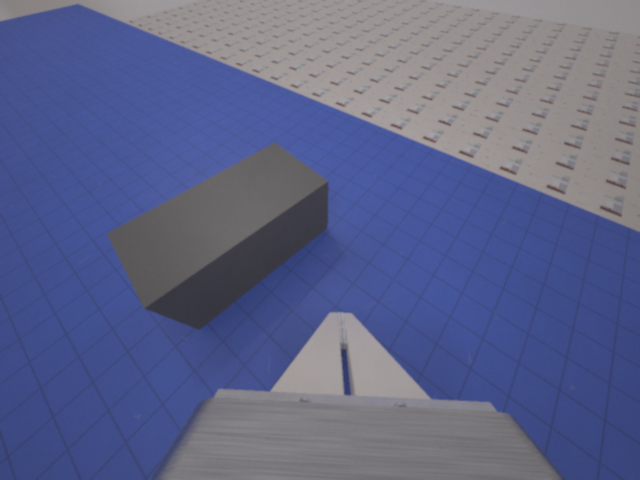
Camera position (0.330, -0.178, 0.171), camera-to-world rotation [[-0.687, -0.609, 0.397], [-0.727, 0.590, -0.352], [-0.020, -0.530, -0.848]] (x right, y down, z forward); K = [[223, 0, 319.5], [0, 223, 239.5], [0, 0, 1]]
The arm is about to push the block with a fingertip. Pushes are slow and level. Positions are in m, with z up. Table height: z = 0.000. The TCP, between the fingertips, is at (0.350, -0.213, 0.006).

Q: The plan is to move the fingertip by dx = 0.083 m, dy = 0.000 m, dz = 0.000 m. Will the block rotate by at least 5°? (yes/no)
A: yes
